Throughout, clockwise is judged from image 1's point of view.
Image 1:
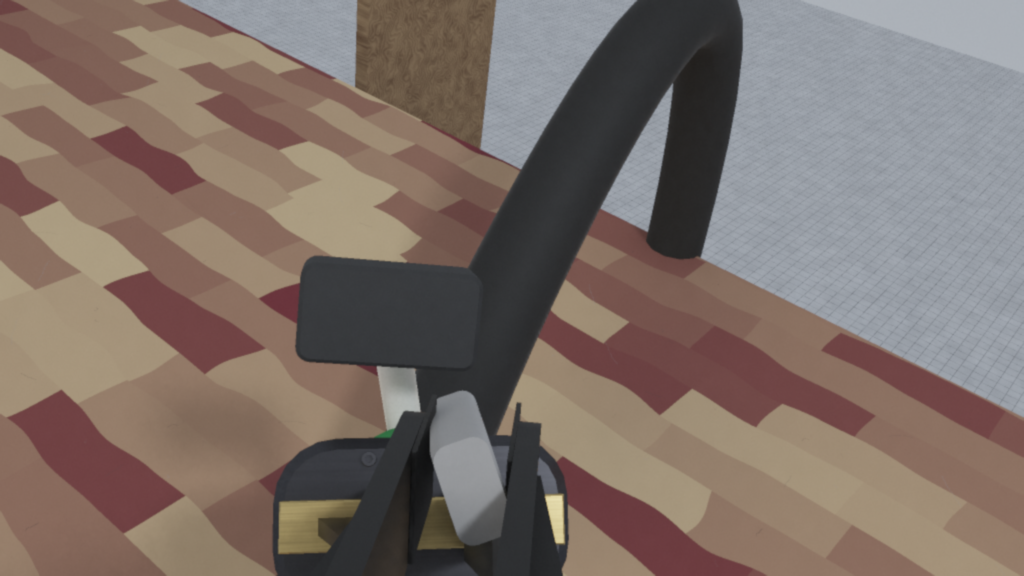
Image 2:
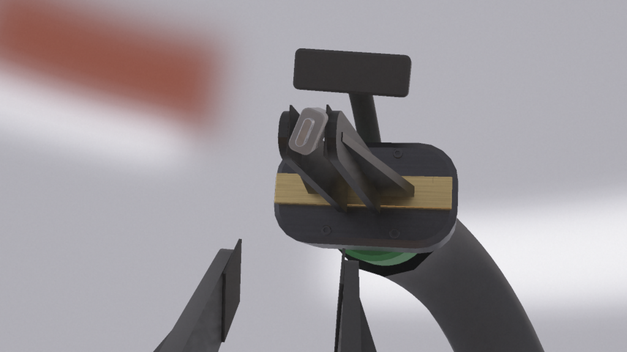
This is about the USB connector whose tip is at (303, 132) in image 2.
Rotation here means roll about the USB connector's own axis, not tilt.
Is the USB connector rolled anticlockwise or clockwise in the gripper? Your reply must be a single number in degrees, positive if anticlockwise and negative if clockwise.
+23
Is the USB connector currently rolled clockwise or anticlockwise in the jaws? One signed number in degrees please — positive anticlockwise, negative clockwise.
+23
